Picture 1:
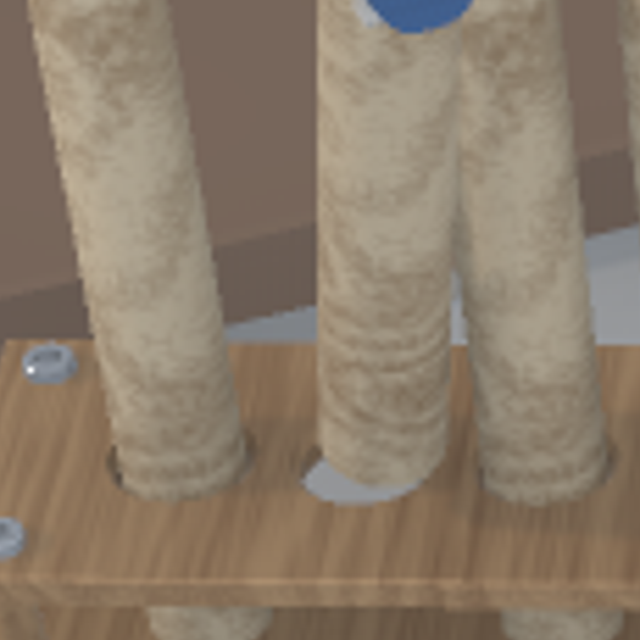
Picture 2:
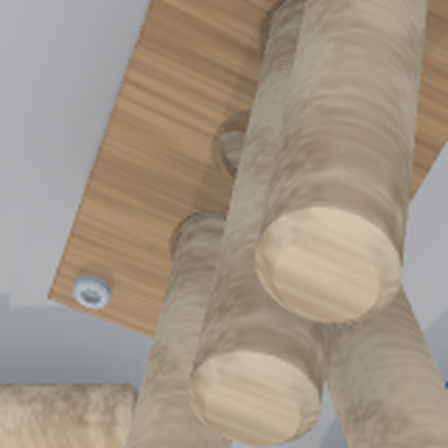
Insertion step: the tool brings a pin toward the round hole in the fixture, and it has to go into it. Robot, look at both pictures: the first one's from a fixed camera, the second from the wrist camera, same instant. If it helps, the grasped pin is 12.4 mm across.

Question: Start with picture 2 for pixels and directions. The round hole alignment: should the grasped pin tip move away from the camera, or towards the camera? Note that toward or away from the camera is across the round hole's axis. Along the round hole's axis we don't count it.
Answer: Away

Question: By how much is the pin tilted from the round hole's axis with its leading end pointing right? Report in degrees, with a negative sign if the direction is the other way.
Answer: -18.2
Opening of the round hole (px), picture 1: (364, 458)
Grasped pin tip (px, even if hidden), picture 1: (383, 446)
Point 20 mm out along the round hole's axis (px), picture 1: (339, 295)
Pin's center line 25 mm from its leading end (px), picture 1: (385, 293)
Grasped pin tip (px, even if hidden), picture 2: (305, 180)
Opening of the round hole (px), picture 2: (267, 159)
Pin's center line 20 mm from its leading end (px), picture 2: (342, 275)
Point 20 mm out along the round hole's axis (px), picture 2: (247, 254)
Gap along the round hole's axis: 5.2 mm
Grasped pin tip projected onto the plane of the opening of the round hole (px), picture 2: (309, 157)
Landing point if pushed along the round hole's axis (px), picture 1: (389, 488)

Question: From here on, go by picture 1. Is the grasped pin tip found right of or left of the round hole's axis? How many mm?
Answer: 2.0 mm right

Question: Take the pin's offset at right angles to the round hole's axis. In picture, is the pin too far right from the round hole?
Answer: Yes
